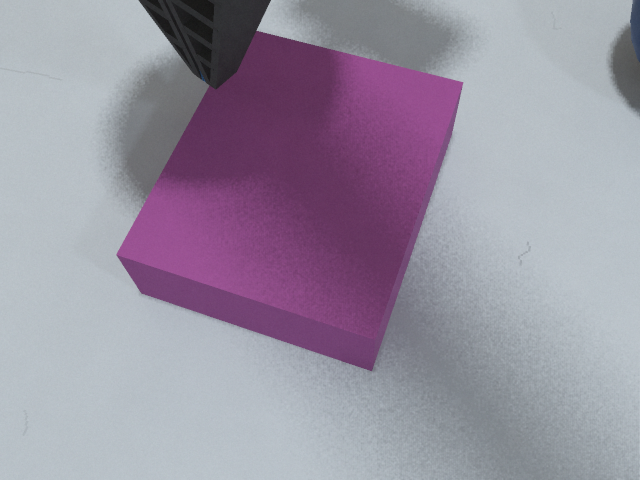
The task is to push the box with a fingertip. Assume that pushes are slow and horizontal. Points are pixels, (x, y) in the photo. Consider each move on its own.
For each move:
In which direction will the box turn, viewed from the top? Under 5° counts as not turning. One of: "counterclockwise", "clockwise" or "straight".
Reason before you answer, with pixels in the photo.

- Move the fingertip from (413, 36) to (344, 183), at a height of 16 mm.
Center of mass: (302, 187)
Looking along the push, its line passes 13 mm left of the center of mass.
Pushing on the left turns it clockwise.
Answer: clockwise

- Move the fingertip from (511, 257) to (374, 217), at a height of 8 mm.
Center of mass: (302, 187)
The line of the push goes through the center of mass.
That leaves almost no lever to turn it.
Answer: straight
